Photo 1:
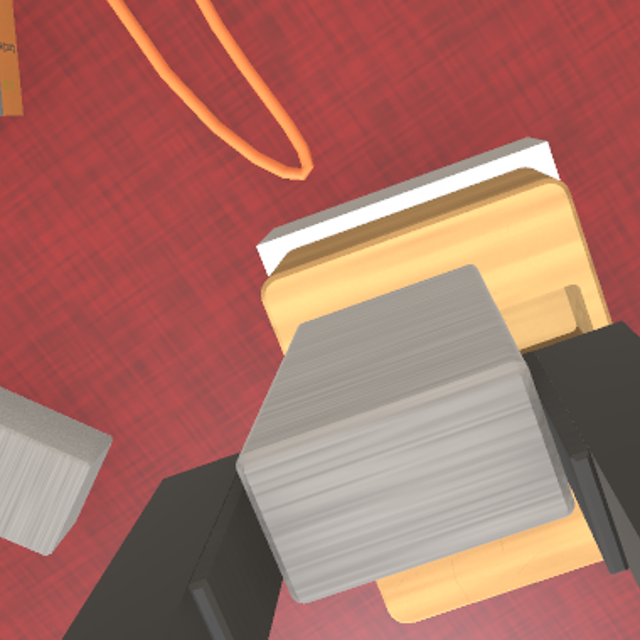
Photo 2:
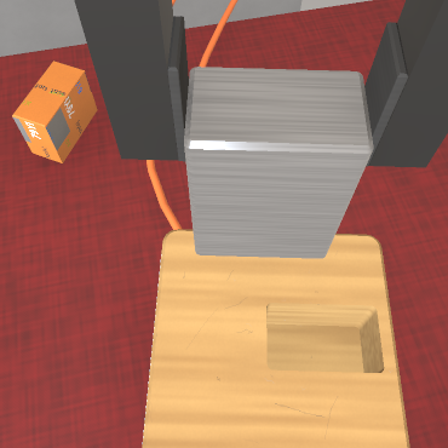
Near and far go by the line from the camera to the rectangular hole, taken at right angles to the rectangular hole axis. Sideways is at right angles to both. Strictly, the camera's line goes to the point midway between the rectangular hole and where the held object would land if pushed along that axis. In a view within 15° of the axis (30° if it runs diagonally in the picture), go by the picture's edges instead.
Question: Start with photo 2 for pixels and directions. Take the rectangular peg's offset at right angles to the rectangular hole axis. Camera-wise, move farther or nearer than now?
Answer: Nearer
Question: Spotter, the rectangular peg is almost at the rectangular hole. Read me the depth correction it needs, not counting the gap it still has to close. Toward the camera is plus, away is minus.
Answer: +13.1 mm
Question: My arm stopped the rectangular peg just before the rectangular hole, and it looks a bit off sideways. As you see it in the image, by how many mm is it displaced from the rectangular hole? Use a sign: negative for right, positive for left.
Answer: +30.0 mm
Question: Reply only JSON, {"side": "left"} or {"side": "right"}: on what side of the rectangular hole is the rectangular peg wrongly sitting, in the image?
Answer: {"side": "left"}
